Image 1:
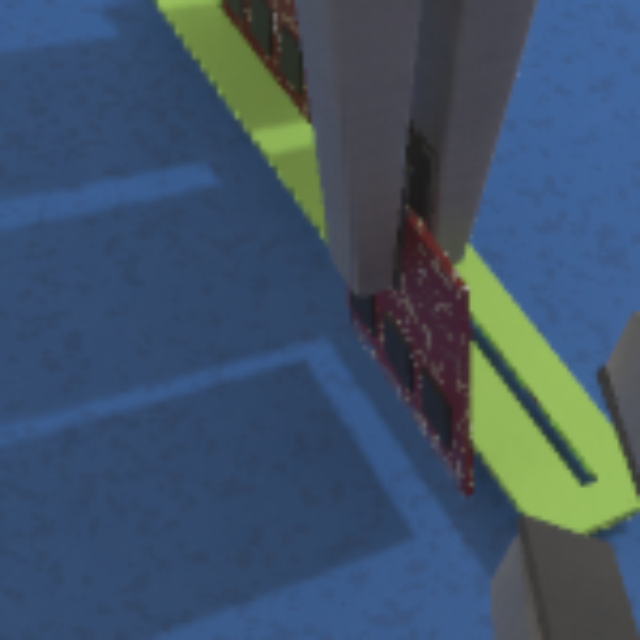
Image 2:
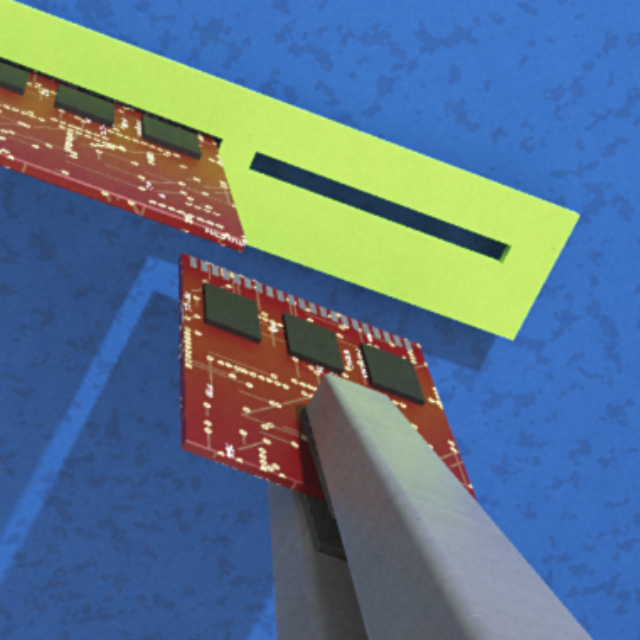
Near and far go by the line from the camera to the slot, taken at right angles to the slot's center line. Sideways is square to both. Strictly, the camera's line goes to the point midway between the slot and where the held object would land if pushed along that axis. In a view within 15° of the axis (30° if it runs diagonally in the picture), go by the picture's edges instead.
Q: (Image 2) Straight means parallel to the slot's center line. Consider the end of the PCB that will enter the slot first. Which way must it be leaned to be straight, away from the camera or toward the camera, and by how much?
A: Away from the camera, 4°
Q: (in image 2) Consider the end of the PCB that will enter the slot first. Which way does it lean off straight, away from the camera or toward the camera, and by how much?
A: Toward the camera, 4°
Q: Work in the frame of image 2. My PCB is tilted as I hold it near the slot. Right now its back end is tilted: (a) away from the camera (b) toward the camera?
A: a
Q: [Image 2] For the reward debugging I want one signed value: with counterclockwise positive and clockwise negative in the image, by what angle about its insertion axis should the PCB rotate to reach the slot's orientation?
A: 2°
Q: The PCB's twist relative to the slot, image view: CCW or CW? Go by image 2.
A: CW
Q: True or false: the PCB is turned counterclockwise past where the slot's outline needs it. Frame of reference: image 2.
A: False
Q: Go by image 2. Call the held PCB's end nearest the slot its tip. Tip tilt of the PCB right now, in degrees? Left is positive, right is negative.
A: -5°
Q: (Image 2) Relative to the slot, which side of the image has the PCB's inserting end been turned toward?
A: Right
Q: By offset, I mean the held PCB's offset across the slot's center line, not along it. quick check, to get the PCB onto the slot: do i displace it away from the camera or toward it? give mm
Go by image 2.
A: toward the camera, 8 mm
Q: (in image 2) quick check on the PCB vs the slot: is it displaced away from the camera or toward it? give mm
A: away from the camera, 8 mm
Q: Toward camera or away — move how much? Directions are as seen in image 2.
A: 8 mm toward the camera.
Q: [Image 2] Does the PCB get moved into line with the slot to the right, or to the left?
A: right
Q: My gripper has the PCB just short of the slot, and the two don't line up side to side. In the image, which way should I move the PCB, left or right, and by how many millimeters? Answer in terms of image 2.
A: Right, 19 mm
